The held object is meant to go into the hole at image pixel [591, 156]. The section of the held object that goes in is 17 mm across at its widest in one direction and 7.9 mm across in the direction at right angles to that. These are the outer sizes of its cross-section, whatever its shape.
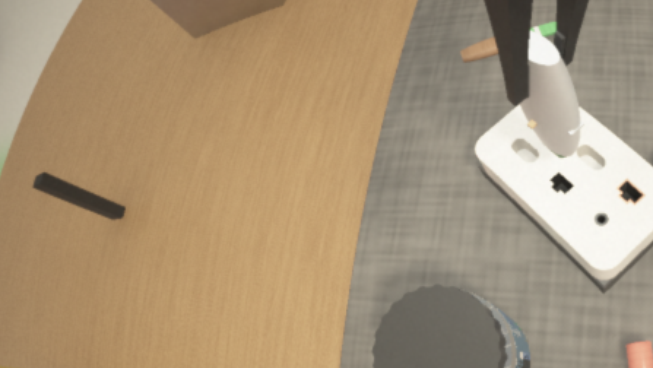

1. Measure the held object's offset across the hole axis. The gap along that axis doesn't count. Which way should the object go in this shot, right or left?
It should go right.
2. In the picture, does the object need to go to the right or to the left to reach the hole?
It needs to go to the right.
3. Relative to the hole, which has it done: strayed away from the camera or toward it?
toward
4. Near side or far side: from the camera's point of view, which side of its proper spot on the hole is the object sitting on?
Near side
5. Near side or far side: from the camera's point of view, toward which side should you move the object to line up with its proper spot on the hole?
Far side
